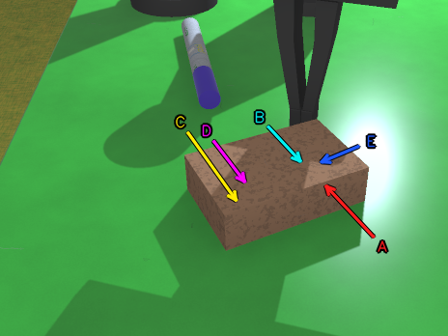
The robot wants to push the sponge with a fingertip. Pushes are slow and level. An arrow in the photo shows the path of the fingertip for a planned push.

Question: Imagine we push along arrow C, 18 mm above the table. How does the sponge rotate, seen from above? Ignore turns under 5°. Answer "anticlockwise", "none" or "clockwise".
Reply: anticlockwise
